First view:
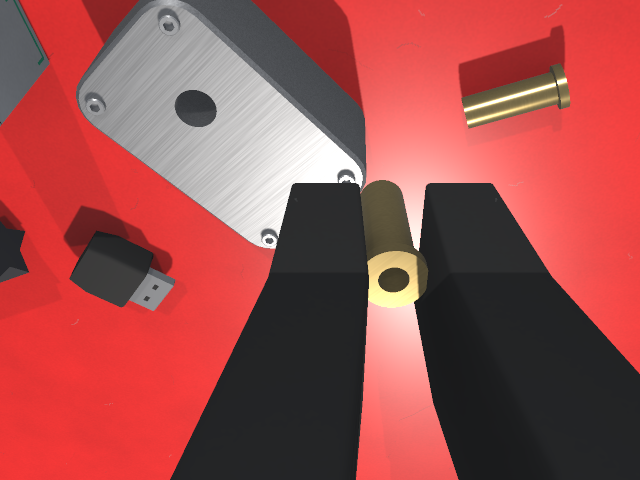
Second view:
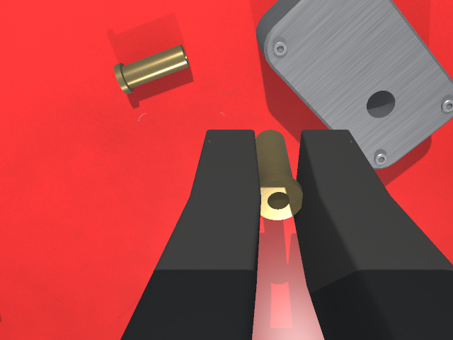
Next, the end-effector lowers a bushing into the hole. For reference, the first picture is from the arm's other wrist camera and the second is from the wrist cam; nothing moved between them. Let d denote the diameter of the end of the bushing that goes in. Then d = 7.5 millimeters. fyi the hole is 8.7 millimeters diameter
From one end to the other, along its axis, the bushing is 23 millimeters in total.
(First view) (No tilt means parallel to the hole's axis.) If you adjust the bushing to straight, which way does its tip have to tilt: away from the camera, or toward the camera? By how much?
Toward the camera, 7 degrees

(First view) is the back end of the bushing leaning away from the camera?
no

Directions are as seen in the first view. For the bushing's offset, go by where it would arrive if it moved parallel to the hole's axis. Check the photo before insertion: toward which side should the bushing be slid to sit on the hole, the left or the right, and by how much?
The left, 37.0 mm

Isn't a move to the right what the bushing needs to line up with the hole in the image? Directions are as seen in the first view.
No
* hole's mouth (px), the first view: (195, 108)
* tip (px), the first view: (381, 199)
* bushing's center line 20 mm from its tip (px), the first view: (391, 268)
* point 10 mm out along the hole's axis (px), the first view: (186, 134)
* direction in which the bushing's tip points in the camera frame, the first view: [0.00, -0.56, 0.83]
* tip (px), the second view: (269, 143)
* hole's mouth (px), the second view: (380, 104)
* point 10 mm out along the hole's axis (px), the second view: (392, 115)
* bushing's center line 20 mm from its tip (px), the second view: (277, 192)
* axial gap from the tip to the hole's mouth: 28.9 mm
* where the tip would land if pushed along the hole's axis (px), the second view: (257, 104)
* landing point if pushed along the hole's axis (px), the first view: (376, 114)

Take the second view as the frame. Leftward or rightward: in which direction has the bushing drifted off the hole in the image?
Leftward
